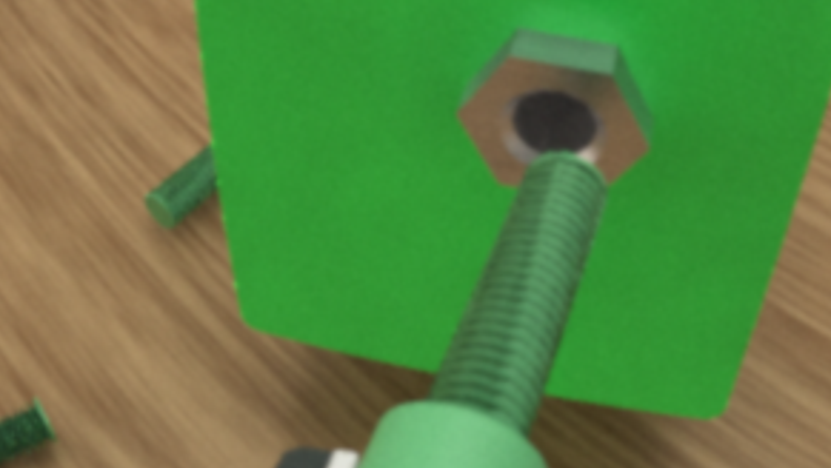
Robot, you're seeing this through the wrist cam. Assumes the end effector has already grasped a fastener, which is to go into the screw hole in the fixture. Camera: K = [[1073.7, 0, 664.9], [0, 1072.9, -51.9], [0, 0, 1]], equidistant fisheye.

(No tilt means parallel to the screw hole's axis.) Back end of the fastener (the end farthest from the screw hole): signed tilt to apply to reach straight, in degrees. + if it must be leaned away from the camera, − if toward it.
2°
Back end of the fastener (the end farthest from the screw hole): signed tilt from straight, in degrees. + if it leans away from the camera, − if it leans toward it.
-2°
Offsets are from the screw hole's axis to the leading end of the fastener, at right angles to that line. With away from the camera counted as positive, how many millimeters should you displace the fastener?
1.3 mm
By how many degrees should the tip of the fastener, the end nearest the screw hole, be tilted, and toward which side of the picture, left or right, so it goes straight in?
6° to the left
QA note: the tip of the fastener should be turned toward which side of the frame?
Left
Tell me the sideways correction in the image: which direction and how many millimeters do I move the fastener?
Left, 3.0 mm
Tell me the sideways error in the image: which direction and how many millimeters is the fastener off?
Right, 3.0 mm
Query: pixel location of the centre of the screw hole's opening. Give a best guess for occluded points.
(552, 132)
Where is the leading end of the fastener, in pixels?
(566, 184)
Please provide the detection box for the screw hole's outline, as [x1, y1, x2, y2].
[509, 98, 595, 164]
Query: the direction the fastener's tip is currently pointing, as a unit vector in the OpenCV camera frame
[0.17, -0.45, 0.88]
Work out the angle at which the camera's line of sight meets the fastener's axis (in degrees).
42
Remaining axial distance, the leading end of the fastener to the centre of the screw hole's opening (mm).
9.7 mm
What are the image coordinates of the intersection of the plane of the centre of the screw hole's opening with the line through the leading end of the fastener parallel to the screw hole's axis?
(578, 130)
